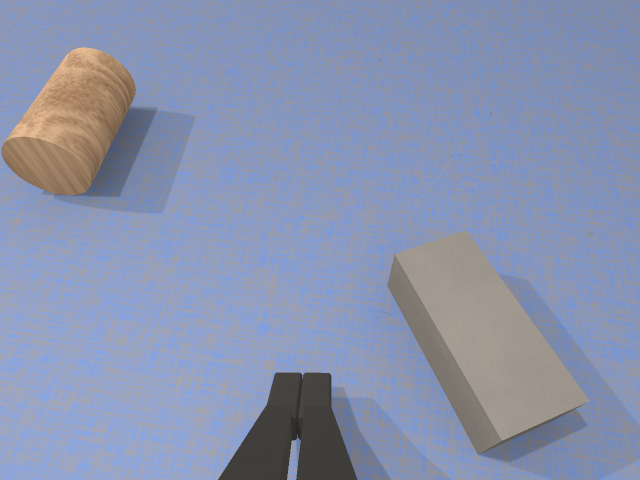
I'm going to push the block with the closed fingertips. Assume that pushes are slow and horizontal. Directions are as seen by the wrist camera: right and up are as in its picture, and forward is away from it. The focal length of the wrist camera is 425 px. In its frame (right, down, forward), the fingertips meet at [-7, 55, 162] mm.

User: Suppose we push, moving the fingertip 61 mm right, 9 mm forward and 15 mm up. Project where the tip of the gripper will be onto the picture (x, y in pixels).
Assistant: [456, 339]

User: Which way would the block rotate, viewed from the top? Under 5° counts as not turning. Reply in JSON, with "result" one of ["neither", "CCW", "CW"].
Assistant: {"result": "neither"}

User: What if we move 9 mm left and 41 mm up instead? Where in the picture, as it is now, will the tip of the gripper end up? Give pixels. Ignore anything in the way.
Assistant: [280, 276]

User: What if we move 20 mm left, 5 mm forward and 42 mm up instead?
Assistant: [253, 272]

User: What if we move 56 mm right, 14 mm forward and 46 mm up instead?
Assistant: [440, 261]

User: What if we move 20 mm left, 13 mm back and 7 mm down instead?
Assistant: [243, 416]
